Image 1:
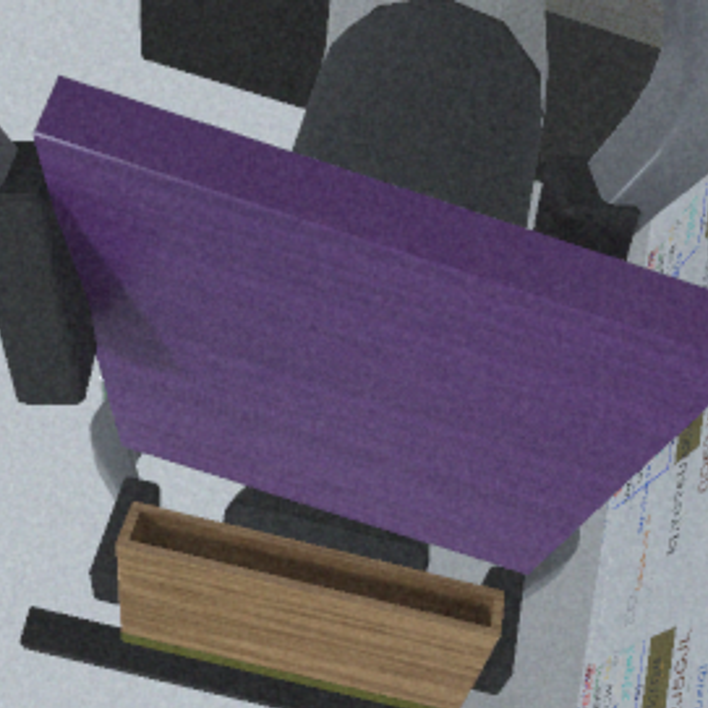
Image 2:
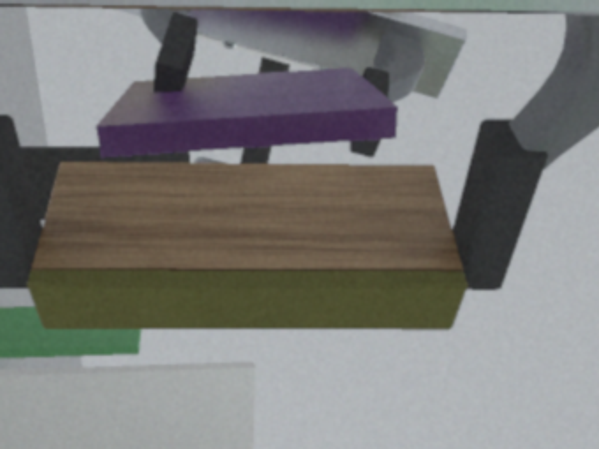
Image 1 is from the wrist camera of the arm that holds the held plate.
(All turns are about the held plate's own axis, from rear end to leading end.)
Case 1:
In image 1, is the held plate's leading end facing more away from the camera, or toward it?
Away
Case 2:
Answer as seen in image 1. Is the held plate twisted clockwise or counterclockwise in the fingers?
Clockwise
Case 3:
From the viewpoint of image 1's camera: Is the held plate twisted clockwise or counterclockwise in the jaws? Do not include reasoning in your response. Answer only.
Clockwise
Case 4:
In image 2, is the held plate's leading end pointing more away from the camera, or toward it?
Toward
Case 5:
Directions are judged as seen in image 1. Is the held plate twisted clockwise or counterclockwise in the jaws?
Clockwise
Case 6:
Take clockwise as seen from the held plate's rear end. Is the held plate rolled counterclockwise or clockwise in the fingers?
Clockwise
